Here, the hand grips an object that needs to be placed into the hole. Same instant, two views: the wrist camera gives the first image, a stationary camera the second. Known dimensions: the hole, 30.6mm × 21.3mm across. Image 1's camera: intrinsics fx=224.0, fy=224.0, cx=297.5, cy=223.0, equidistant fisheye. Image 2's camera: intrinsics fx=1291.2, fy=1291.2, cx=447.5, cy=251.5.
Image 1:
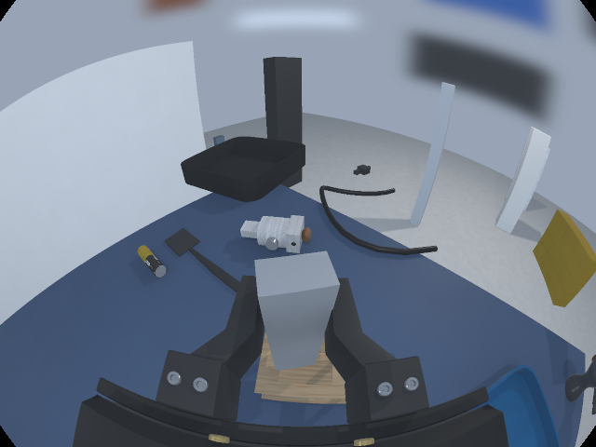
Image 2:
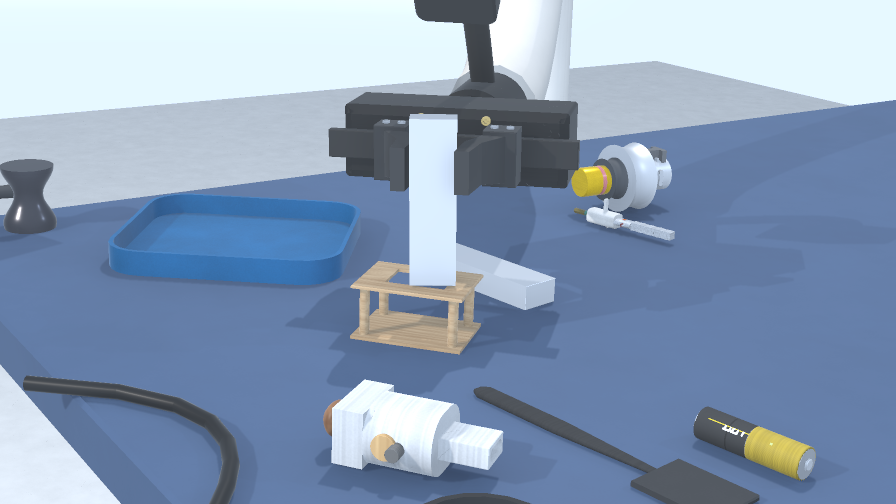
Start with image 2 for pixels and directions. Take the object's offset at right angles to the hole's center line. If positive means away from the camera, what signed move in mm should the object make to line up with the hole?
+7.3 mm
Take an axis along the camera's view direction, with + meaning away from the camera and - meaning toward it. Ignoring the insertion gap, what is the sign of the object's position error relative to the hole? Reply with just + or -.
-
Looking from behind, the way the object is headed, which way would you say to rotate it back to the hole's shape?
Clockwise.
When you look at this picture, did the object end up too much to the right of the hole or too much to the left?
right
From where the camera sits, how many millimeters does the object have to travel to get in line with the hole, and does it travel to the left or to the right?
5.9 mm, to the left
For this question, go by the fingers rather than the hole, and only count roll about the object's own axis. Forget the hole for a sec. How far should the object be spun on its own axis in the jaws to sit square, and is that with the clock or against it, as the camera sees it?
12 degrees with the clock
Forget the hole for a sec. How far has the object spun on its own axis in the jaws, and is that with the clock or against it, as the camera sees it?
12 degrees against the clock
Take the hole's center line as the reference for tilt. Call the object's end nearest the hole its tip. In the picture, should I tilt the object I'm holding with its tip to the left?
Yes
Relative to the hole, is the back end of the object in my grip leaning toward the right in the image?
No
